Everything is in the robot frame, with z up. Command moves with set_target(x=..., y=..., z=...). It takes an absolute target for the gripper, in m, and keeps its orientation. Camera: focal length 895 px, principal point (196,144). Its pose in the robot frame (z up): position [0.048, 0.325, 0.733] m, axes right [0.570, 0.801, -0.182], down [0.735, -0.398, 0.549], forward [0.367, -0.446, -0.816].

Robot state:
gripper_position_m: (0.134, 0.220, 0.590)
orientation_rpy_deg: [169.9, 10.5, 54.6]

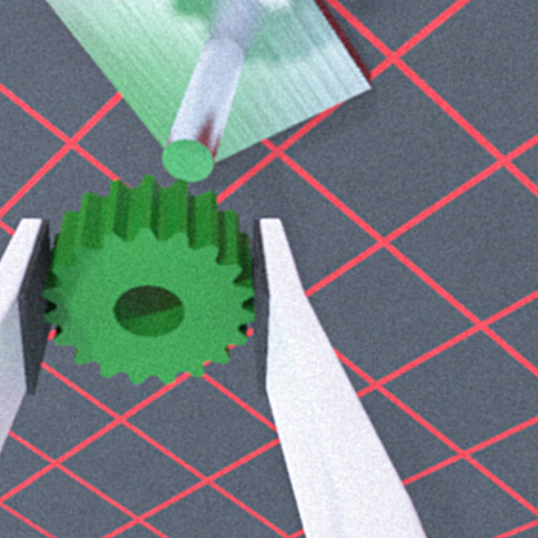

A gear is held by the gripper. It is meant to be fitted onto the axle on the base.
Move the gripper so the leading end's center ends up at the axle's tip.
set_target(x=0.134, y=0.221, z=0.553)
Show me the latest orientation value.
[169.9, 10.5, 54.6]
